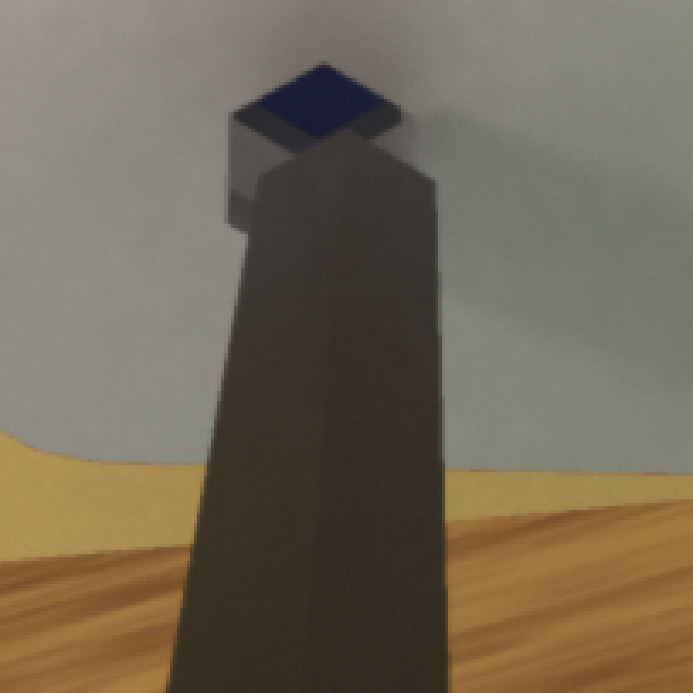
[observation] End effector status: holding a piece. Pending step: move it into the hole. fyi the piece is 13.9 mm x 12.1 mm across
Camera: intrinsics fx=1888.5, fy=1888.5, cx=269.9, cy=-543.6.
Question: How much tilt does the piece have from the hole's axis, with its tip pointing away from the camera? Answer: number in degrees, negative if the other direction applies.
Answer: -1
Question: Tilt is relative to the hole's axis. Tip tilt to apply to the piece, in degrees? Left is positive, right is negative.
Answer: +4°
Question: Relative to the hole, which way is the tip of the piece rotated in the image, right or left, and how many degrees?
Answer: Right, 4 degrees
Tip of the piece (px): [347, 228]
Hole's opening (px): [322, 171]
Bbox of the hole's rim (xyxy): [226, 68, 419, 273]
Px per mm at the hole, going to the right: 13.7
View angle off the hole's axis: 23°
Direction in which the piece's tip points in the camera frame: [0.08, -0.07, 0.99]
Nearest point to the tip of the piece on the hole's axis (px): [324, 230]
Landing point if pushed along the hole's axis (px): [343, 169]
